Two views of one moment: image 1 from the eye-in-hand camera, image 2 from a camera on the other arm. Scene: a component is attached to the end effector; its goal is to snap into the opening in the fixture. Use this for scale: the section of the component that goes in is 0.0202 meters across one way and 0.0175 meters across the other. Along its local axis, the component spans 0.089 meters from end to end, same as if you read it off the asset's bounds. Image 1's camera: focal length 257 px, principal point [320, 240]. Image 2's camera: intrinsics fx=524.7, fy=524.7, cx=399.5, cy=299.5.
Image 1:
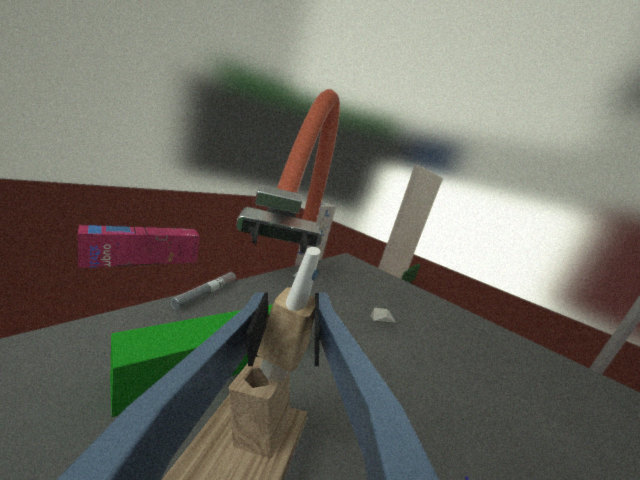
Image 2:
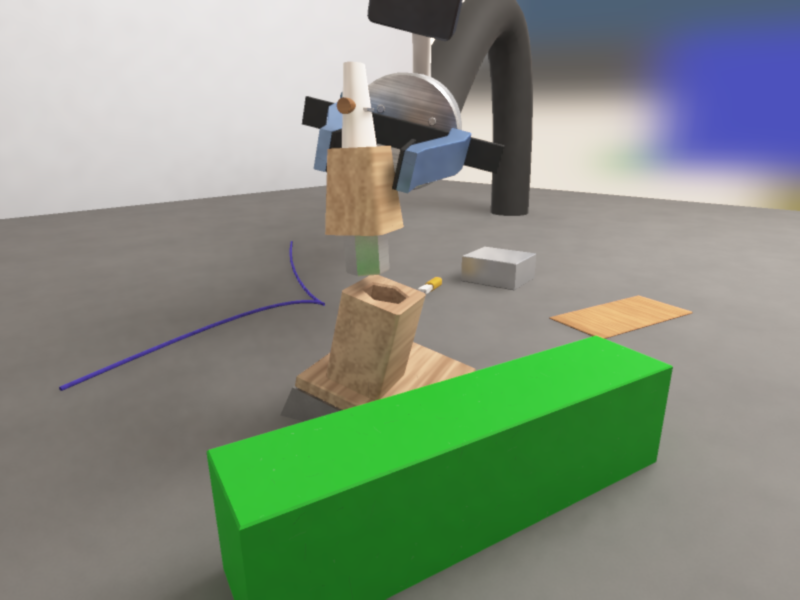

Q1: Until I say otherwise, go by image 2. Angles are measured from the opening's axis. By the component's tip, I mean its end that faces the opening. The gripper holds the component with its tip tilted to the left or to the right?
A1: The tip is tilted to the right.

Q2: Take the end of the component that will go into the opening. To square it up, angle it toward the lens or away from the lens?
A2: Away from the lens

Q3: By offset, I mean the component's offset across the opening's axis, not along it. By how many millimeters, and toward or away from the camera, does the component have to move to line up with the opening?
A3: 4 mm toward the camera.

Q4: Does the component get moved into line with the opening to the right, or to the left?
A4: right

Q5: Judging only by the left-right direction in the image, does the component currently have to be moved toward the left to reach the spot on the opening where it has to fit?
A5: No

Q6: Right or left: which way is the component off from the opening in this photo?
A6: It's off to the left.
